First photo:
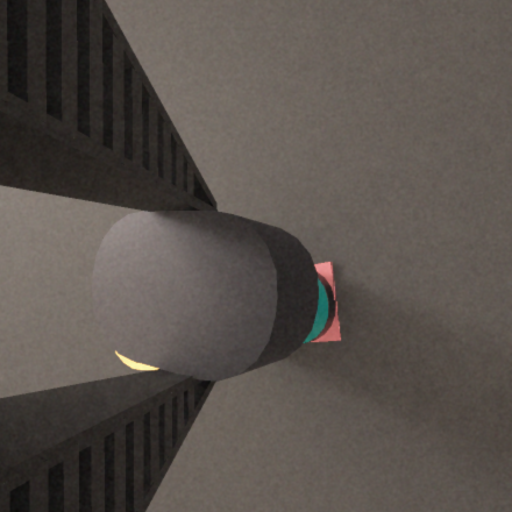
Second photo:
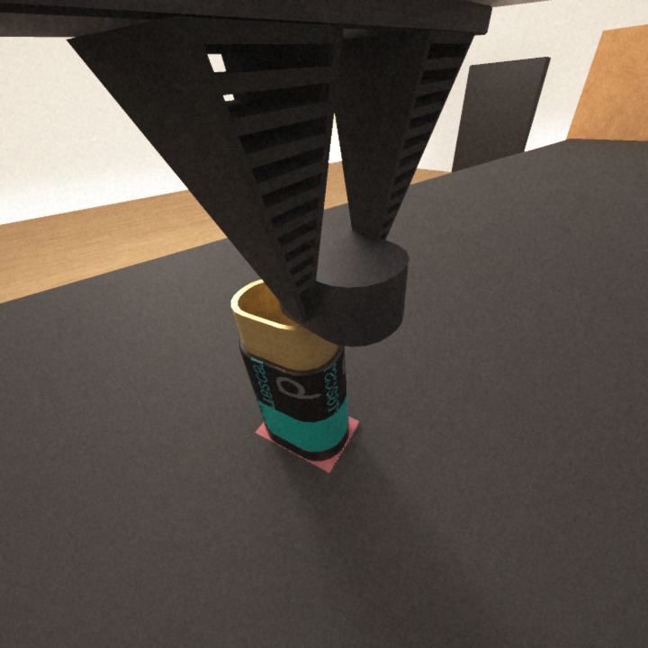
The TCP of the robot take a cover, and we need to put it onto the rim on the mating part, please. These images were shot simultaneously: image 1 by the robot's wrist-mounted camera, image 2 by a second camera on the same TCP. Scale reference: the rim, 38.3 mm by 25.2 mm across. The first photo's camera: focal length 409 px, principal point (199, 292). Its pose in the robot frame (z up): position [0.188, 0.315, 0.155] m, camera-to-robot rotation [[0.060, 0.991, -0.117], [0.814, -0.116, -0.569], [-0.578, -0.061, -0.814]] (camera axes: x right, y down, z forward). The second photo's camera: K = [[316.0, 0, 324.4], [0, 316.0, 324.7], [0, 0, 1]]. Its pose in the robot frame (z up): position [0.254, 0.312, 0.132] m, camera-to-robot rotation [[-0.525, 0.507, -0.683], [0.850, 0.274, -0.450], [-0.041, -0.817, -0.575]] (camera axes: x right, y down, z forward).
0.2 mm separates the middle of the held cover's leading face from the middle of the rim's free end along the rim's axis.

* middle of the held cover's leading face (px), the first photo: (225, 290)
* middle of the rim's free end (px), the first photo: (160, 319)
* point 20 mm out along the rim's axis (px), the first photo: (99, 325)
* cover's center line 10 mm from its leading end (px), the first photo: (199, 291)
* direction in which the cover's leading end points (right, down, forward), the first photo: [0.57, -0.01, 0.82]
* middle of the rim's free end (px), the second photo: (282, 300)
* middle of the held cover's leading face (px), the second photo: (338, 307)
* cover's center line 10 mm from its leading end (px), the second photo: (337, 281)
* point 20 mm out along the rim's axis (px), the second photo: (272, 247)
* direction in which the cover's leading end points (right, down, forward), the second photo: [0.08, 0.78, 0.62]
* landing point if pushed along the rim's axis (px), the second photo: (338, 307)
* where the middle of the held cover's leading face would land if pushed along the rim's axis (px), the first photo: (225, 290)
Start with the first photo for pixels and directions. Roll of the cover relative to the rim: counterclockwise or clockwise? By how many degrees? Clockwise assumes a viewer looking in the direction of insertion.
13.7° clockwise
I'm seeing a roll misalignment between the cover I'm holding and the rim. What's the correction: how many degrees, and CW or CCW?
13.7° CCW
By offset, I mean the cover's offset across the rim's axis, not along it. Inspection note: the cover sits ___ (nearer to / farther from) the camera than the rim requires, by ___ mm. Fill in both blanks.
Nearer to, 19 mm
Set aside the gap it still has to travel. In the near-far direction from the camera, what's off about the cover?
It's too near the camera.
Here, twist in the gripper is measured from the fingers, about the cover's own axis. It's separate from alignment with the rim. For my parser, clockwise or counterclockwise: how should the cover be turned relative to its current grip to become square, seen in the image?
counterclockwise
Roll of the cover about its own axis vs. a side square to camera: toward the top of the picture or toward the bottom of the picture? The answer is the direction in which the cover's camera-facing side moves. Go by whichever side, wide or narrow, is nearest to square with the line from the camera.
down
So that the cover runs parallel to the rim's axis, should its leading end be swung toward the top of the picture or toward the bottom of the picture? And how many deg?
0.0°
